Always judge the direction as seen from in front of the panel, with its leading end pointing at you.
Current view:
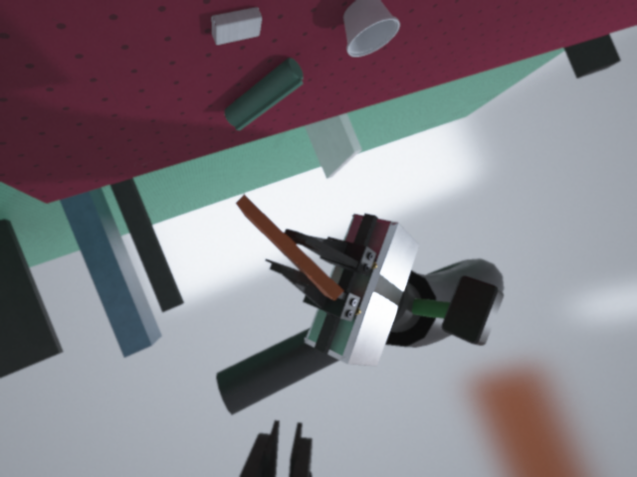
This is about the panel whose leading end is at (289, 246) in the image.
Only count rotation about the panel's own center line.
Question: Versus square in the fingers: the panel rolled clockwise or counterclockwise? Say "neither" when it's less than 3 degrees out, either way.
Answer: Clockwise
